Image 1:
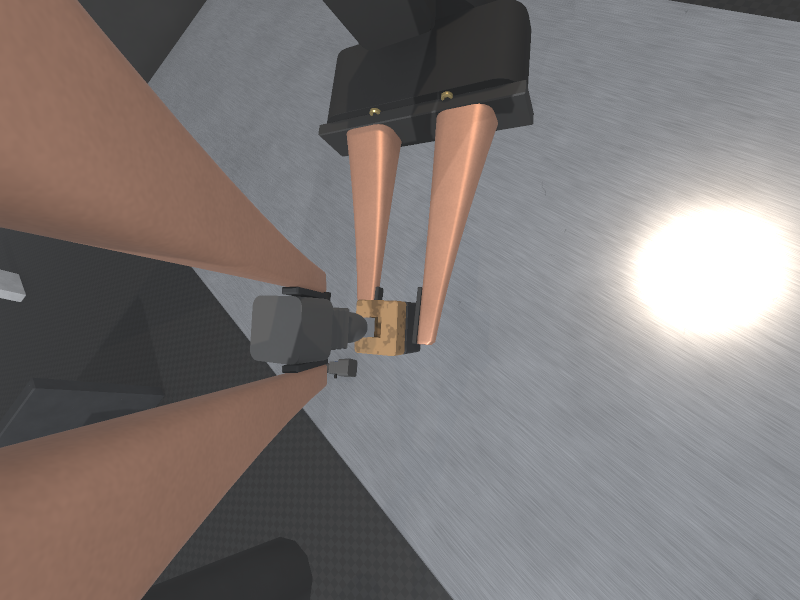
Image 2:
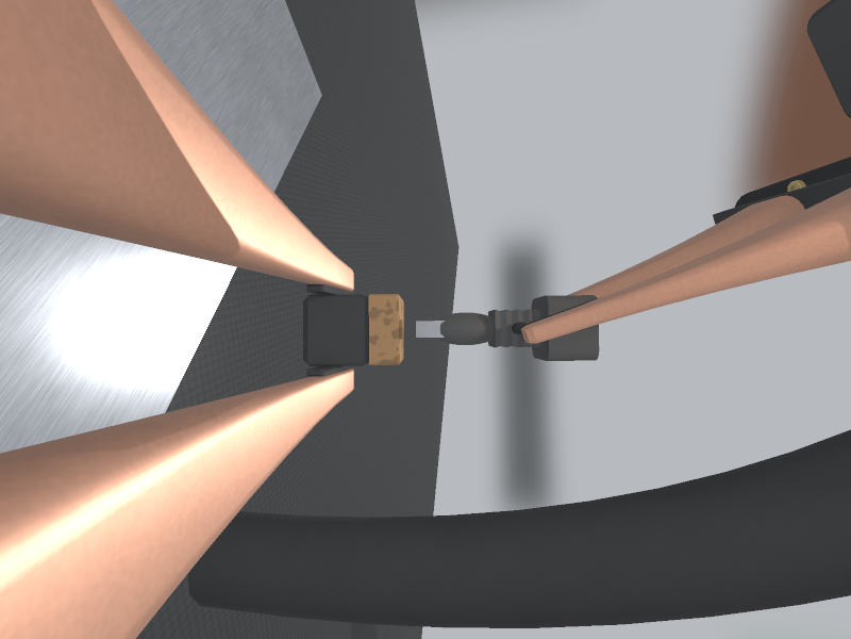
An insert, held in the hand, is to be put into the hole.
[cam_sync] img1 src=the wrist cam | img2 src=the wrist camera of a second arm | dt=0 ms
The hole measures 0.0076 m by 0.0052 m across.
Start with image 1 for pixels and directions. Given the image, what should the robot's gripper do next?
It's lined up and straight, so push it straight in.
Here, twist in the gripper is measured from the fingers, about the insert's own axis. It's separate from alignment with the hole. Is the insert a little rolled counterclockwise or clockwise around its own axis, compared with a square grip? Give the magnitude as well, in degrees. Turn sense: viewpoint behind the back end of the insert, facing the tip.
4° clockwise
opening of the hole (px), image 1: x=375, y=327
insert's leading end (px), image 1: x=369, y=327
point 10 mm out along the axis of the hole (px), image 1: x=360, y=327
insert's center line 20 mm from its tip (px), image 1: x=336, y=327
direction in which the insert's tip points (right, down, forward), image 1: [0.44, 0.06, 0.90]
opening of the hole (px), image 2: x=401, y=329
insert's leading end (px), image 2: x=416, y=329
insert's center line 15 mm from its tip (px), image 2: x=471, y=328
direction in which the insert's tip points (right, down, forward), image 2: [-1.00, 0.01, -0.01]
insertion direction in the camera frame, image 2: [-1.00, 0.01, -0.01]
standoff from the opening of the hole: 4 mm
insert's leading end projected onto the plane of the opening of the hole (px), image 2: x=401, y=329
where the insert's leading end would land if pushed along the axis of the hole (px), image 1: x=375, y=326
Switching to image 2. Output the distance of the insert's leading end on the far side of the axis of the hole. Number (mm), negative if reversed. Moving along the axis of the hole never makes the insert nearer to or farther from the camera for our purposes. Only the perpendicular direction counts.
0
